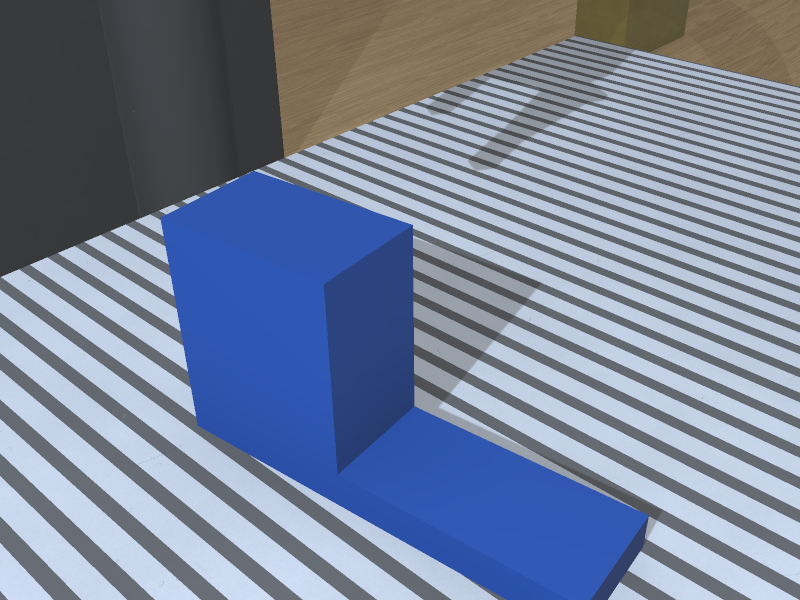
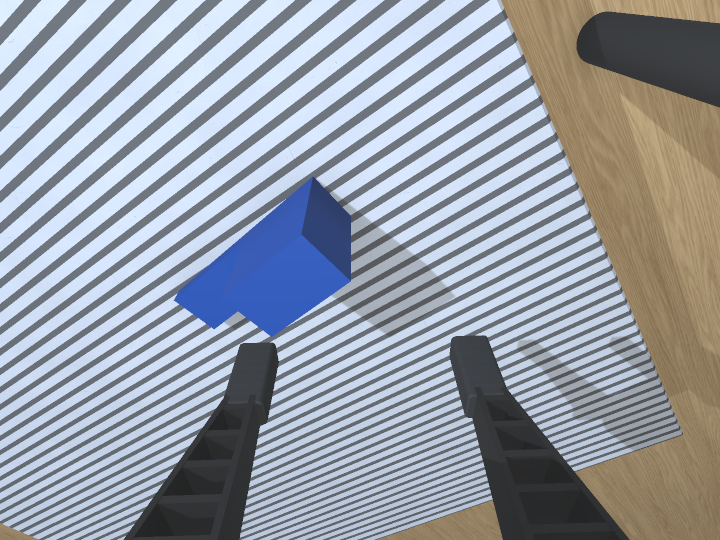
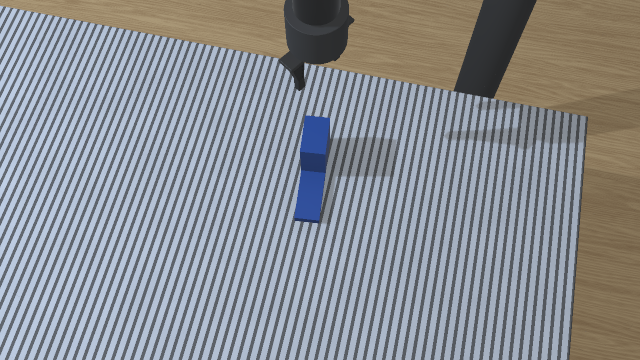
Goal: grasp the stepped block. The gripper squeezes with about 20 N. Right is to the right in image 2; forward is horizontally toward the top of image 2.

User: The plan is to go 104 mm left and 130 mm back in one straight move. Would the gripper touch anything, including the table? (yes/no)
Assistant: no
